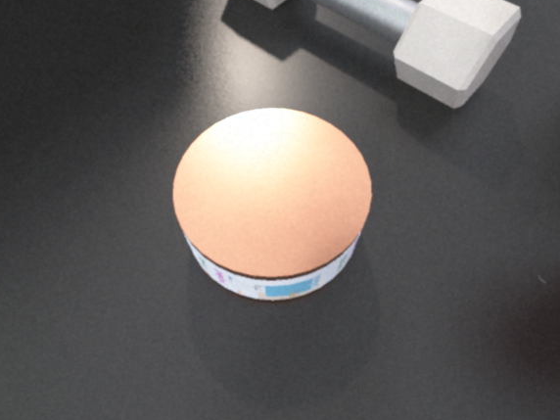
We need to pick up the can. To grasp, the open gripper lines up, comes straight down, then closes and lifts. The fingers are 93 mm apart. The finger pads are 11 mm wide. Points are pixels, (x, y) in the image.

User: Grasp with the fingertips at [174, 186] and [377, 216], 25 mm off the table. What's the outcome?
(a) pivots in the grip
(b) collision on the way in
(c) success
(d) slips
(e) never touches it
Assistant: c
